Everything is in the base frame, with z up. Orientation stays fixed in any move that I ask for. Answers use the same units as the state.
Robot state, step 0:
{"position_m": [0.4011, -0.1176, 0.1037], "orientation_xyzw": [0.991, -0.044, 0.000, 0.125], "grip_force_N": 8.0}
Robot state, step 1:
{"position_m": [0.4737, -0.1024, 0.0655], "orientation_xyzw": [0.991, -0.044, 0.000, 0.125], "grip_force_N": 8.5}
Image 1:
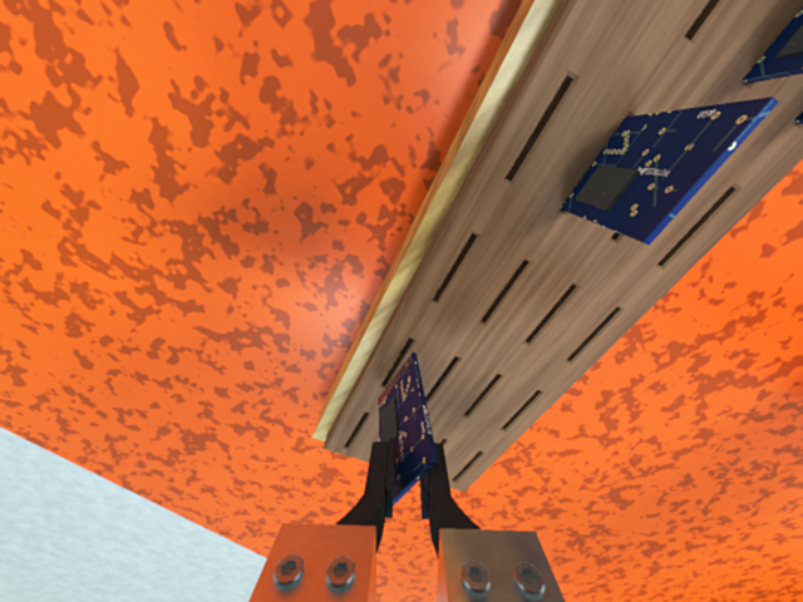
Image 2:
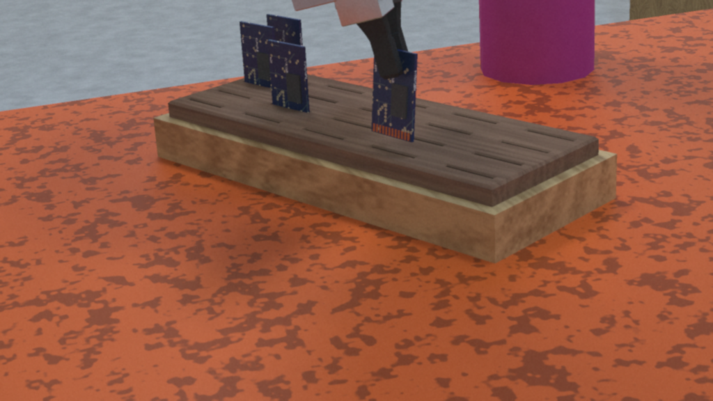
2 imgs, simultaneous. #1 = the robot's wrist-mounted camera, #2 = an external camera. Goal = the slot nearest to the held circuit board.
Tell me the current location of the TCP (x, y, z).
[0.4737, -0.1024, 0.0655]
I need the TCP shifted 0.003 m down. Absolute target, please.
[0.4737, -0.1024, 0.0625]
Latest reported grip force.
8.5 N
